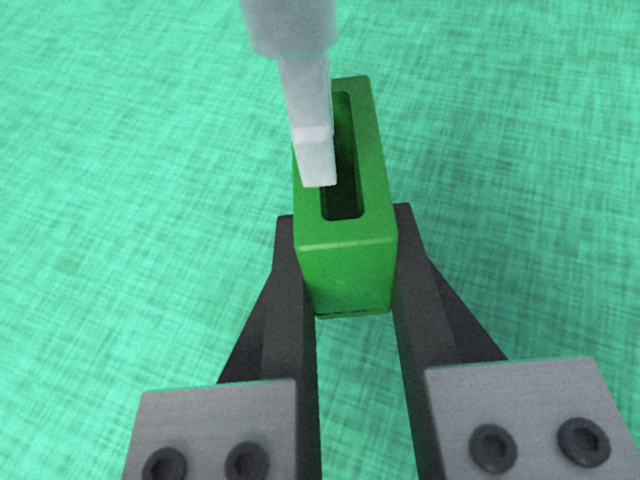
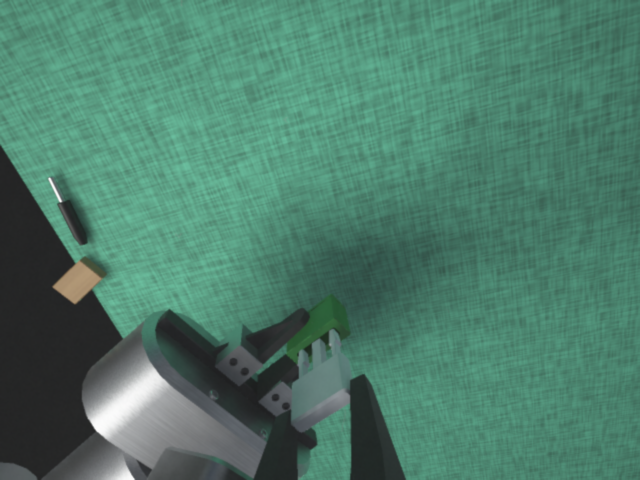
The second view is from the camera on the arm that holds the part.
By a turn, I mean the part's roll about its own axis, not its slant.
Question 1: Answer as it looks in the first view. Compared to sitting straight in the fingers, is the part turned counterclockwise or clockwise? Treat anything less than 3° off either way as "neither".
Counterclockwise
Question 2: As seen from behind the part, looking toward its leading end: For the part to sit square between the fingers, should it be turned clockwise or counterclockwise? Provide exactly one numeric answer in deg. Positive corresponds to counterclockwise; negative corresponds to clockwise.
-6.9
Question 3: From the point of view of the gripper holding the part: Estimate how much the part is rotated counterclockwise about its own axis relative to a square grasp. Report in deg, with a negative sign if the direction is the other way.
6.9
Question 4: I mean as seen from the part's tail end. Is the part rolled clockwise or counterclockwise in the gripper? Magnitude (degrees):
6.9° counterclockwise
